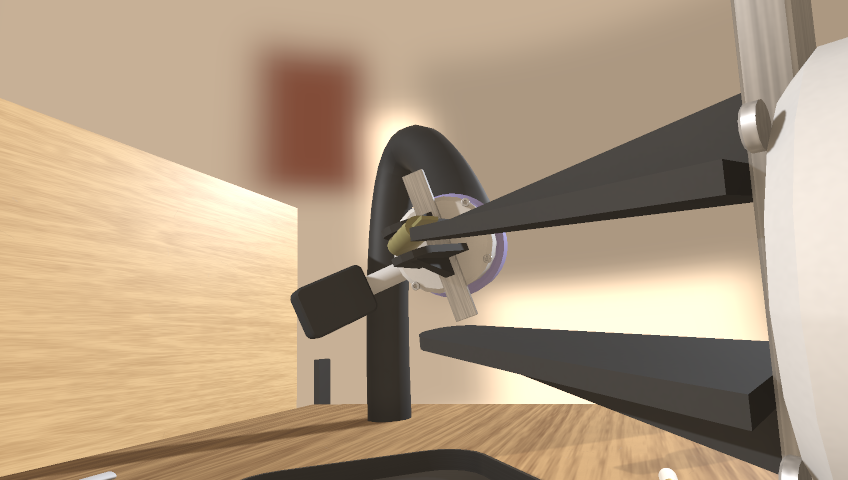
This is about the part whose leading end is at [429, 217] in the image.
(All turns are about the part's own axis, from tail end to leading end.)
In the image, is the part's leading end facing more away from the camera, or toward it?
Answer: Toward

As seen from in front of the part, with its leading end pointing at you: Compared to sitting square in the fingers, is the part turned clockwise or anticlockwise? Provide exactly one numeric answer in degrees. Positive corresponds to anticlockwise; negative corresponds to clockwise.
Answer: -18.3
